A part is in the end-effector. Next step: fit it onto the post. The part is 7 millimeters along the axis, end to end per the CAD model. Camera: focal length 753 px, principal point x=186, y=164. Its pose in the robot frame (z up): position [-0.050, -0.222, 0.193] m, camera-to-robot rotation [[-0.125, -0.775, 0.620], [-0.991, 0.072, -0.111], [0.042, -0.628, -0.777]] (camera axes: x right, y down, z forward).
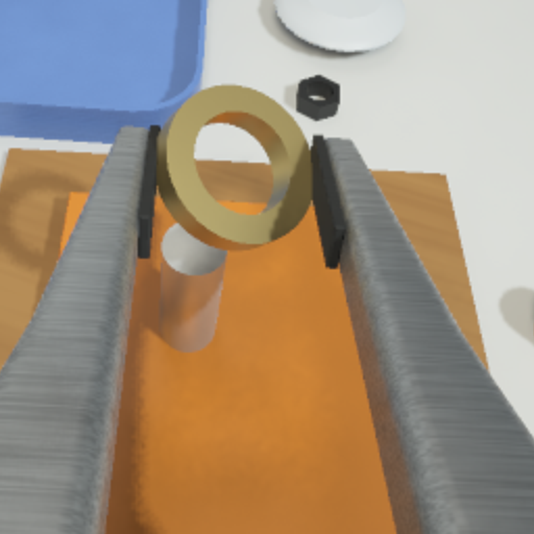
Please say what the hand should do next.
Swing the part's tail end 23.4° to the left and 16.9° away from the viewer, pivoting on its bottom. Move the part 5.6 mm to the left. Then slide it straight on.
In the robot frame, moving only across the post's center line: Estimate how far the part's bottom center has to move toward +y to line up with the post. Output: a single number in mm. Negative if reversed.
5.4
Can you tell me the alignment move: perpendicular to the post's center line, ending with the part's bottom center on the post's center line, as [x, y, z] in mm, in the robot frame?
[1.8, 5.4, 0.0]
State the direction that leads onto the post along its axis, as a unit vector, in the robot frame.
[0.00, 0.00, -1.00]
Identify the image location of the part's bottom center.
x=227, y=172
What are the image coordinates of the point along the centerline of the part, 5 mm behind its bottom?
x=238, y=165
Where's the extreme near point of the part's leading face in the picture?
x=210, y=246
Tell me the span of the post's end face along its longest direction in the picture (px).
66
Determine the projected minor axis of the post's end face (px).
56
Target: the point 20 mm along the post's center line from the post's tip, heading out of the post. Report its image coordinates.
x=199, y=199
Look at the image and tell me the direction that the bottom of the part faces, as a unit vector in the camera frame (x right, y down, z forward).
[-0.40, 0.30, 0.86]
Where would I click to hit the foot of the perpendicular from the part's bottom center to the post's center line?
x=202, y=167
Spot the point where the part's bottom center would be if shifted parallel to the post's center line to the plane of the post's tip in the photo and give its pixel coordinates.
x=217, y=250
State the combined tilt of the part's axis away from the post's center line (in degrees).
28.6
